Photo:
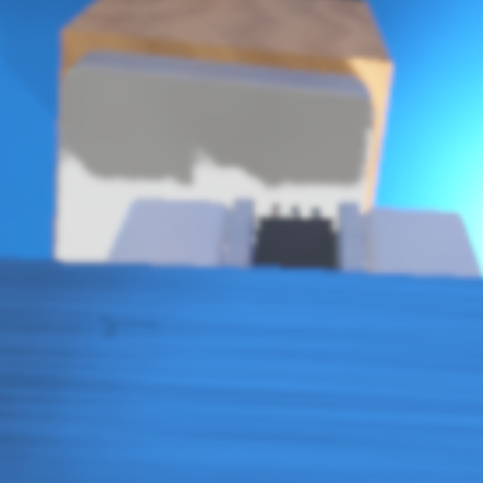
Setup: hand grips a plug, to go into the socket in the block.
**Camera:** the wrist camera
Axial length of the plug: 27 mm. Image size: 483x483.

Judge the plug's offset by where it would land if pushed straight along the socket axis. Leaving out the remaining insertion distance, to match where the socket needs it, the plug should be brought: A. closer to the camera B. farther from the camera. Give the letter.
B

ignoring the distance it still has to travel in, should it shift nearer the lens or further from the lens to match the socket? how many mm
further from the lens, 3.2 mm
